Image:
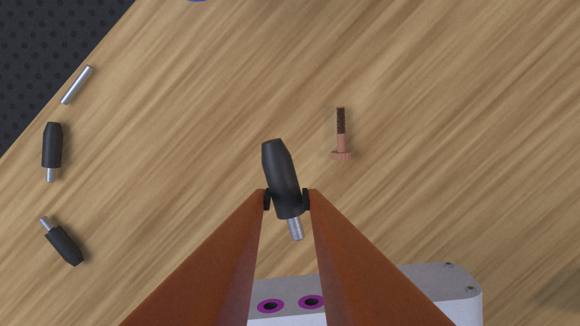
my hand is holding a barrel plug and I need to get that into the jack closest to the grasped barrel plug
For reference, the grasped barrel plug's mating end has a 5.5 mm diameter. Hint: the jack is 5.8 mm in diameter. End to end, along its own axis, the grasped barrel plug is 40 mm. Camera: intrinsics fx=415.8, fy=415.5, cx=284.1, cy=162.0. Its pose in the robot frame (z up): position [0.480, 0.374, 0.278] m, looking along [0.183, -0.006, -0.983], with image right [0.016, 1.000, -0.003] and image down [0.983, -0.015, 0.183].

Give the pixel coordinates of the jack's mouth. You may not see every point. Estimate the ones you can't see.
(311, 301)

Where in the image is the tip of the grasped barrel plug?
(298, 238)

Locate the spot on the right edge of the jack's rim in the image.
(318, 301)

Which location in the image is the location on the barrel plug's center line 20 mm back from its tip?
(285, 191)

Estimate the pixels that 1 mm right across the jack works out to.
2.5

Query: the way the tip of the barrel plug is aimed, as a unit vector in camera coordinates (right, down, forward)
[0.26, 0.94, 0.21]

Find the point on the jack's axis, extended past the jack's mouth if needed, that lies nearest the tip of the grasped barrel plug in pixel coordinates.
(304, 238)

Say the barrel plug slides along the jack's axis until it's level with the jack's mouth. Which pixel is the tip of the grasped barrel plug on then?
(305, 302)

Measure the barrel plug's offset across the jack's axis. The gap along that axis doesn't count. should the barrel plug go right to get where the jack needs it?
yes

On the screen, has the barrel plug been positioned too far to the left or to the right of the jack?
It has been positioned too far to the left.

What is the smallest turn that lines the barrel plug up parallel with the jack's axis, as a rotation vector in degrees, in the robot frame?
[0, -2, -9]

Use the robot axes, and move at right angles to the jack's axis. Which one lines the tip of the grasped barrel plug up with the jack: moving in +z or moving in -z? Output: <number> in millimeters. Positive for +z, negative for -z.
0

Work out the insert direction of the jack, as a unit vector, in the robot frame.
[1.00, 0.09, 0.00]

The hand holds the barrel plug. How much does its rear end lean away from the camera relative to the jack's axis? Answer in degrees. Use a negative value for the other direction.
-1.9

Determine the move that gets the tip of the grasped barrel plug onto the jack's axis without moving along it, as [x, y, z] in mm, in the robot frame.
[-0.2, 2.5, 0.0]

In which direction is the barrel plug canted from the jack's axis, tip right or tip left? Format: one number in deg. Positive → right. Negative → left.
9.0

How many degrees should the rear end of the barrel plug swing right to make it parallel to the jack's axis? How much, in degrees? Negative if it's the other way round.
9.0
